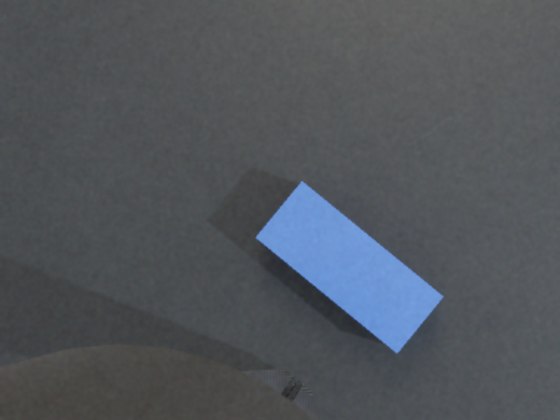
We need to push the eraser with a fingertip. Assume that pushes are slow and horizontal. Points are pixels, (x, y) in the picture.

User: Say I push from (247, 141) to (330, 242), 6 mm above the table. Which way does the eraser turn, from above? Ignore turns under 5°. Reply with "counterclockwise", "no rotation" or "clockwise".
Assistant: no rotation

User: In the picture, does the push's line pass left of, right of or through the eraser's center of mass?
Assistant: Through it

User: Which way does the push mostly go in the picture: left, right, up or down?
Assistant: down
